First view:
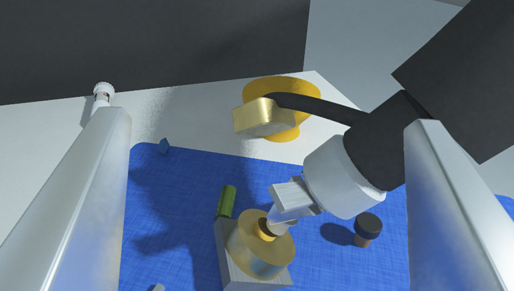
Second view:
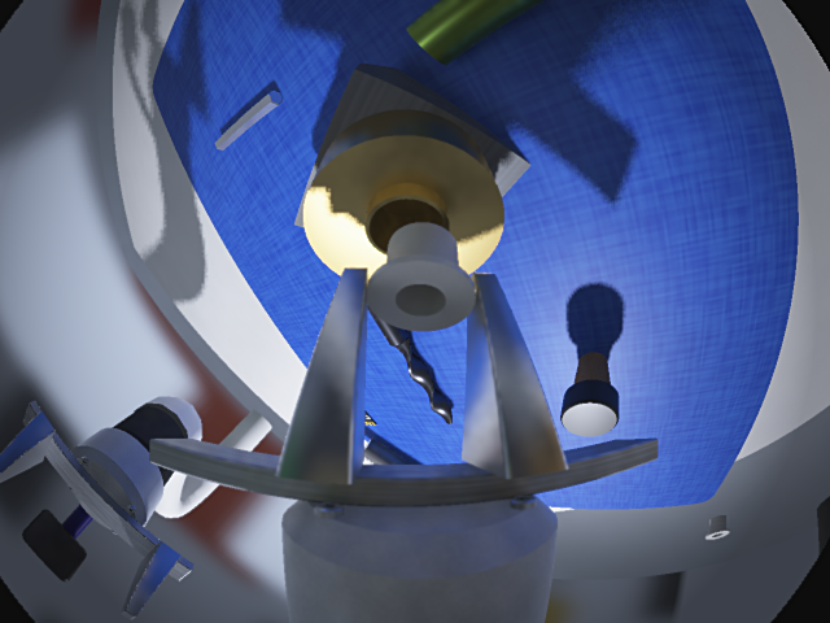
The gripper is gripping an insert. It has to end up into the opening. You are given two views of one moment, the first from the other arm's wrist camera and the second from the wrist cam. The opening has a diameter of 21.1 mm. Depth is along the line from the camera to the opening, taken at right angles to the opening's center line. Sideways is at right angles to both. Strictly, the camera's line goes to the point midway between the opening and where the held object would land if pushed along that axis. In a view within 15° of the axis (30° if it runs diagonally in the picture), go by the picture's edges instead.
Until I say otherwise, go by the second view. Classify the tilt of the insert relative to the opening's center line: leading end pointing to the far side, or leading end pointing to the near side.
Far side
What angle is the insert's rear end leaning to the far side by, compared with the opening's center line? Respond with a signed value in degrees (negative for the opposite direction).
-3
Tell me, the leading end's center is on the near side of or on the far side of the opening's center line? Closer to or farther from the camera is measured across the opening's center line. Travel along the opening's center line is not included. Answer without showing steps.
Far side
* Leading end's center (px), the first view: (275, 226)
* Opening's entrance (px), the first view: (267, 226)
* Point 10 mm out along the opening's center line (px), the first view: (273, 219)
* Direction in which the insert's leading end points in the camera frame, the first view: [-0.44, 0.78, 0.44]
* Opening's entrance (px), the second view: (407, 230)
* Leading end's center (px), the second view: (422, 250)
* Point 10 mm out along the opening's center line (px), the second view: (407, 255)
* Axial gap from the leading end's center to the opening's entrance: 3.4 mm
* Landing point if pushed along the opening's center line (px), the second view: (422, 242)
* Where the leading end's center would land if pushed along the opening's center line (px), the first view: (273, 229)
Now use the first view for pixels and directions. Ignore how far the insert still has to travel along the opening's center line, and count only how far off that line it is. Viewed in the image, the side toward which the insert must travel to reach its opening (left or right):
Left
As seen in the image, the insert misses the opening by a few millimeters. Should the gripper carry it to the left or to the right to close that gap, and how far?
To the left, 5.6 mm
